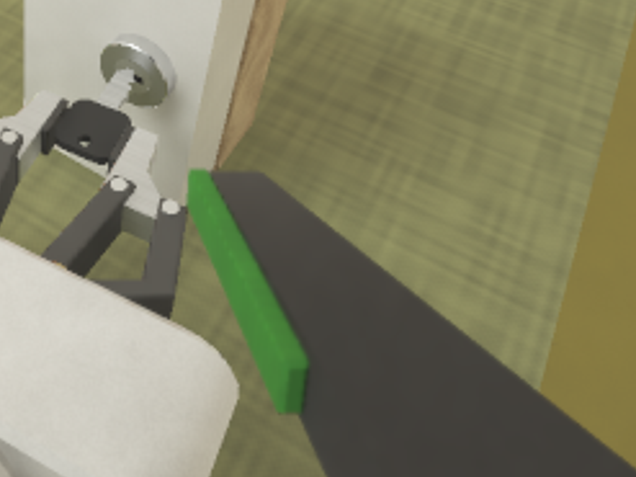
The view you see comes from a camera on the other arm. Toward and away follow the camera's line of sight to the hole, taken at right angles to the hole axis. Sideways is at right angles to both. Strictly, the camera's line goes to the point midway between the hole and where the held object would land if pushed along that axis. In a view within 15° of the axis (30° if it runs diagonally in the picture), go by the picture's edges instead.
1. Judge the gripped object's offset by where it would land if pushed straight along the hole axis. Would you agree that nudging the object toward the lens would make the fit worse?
Yes
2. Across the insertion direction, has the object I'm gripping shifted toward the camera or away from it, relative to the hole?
It has shifted toward the camera.
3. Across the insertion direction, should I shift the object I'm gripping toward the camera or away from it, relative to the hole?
I should shift it away from the camera.
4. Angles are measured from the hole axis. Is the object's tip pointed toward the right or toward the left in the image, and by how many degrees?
Toward the left, 7.7°
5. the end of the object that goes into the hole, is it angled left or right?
left
